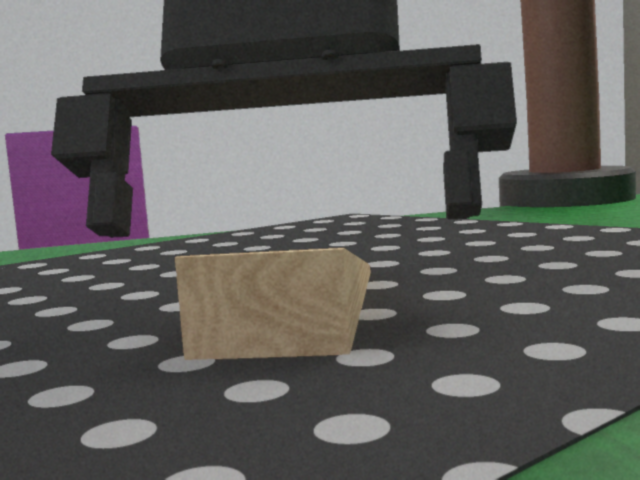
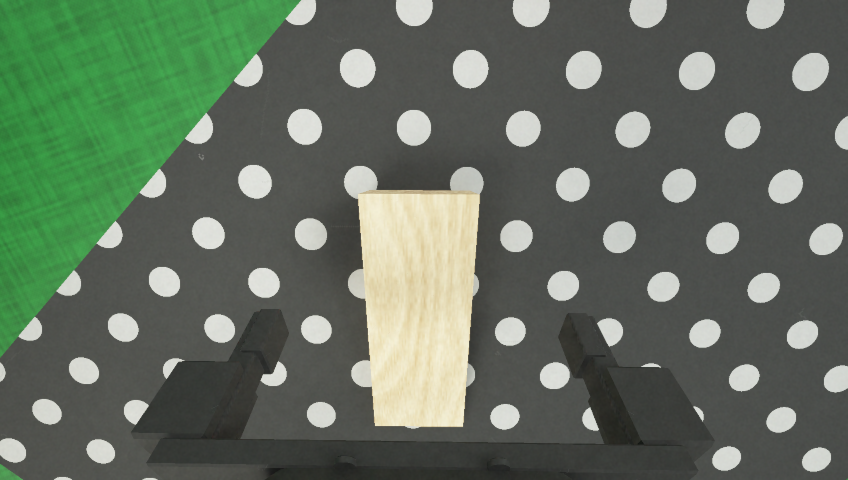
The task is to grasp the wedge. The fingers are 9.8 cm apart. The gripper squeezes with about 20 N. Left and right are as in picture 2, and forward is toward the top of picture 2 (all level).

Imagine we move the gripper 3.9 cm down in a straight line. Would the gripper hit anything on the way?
Yes
